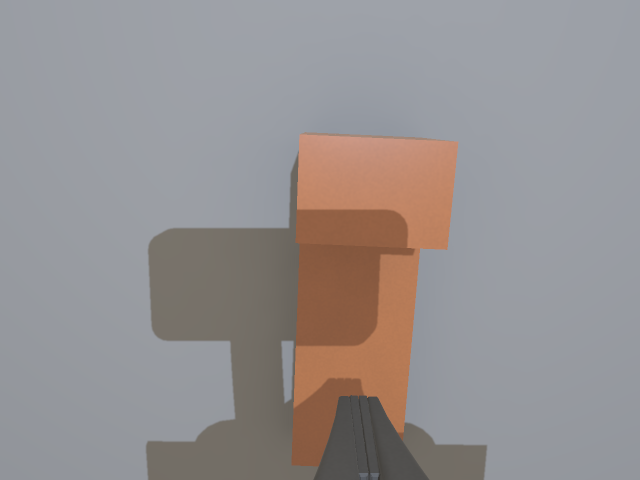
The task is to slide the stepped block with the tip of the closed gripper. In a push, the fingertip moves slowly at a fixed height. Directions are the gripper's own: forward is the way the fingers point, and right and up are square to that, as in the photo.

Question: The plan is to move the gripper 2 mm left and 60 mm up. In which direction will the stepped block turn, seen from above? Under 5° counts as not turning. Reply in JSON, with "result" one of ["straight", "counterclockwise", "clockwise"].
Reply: {"result": "straight"}

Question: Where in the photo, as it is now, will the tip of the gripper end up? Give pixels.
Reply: [354, 177]

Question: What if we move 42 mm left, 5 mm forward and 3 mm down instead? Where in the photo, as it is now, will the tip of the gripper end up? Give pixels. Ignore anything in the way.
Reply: [190, 420]

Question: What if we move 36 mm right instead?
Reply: [501, 424]

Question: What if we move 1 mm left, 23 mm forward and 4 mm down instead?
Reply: [349, 391]
